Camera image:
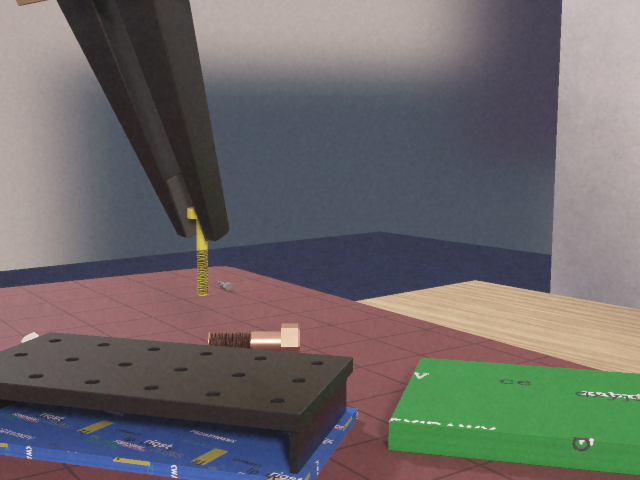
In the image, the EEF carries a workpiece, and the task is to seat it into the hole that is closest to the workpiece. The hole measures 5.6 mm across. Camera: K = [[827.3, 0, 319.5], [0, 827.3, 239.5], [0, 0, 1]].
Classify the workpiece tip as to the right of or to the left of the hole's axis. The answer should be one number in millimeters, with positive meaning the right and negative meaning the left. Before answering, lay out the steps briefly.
Tip at (203, 294), hole at (206, 353)
Gap along the axis ≈ 27.1 mm
Pushed straight in, it lands at (203, 353)
Its miss has a component of 2.2 px to the left
Scale that way ≈ 2.24 px/mm
Offset = 2.2 / 2.24 = 1.0 mm
Final answer: -1.0
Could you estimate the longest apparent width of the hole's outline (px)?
12 px
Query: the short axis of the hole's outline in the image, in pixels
3 px
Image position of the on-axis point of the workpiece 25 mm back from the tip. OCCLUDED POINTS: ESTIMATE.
(201, 239)
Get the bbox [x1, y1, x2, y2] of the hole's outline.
[199, 352, 212, 355]
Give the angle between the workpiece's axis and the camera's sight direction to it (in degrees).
79°
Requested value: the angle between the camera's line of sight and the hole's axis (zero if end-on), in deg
75°
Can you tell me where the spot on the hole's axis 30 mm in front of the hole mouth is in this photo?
(205, 288)
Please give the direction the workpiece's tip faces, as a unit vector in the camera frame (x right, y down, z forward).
[0.00, 0.99, 0.13]
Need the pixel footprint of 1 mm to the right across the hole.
2.2
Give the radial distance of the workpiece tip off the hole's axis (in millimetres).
1.0 mm
